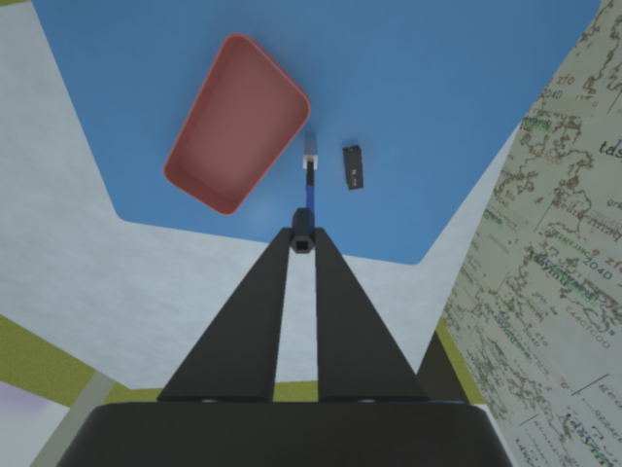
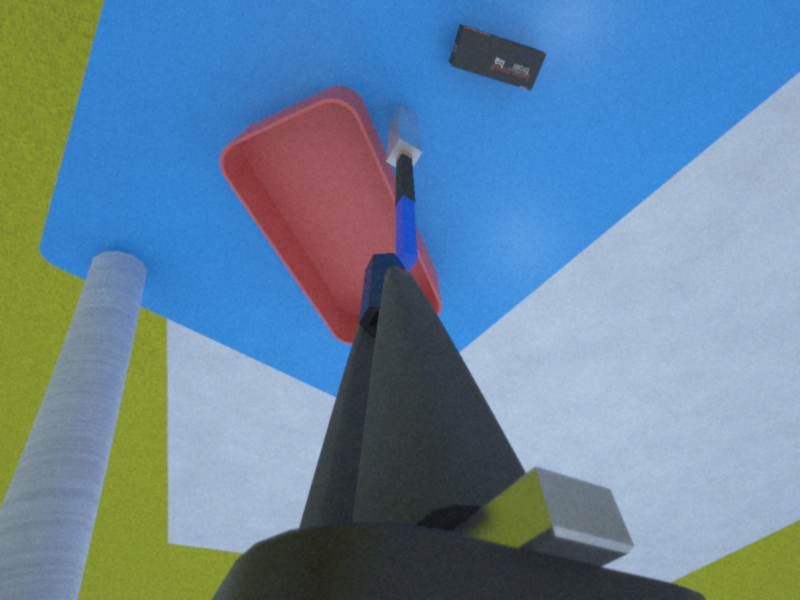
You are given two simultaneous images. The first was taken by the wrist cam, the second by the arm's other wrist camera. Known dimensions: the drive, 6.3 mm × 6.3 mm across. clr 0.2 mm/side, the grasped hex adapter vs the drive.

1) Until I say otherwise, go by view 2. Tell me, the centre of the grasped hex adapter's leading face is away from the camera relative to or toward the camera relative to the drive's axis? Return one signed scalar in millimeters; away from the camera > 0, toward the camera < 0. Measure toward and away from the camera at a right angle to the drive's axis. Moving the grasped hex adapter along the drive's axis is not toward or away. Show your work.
View 2: leading end at (385,267), drive at (406,261)
View 1: leading end at (303,215), drive at (309,221)
Let g be the gap along the axis, d the offset away from view 2's camera, and s the offset to the right in view 2
s ≈ -7.7 mm
In view 2 it looks 2.2 mm out along the axis: 0.53 g + 0.85 d + 0.04 s = 2.2
In view 1 it looks -4.1 mm across the axis (right is positive): -0.9 d + 0.44 s = -4.1
Solving: g = 3.5 mm, d = 0.8 mm
Answer: +0.8
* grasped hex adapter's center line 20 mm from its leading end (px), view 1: (302,234)
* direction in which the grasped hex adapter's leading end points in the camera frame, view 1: [0.00, -0.61, 0.79]
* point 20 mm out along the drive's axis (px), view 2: (407,294)
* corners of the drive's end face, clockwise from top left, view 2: (403,250), (418,258), (409,271), (394,263)
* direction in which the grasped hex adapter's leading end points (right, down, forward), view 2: [0.00, -0.61, 0.79]
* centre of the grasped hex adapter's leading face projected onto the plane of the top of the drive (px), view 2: (385,263)
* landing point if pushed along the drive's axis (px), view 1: (303,213)
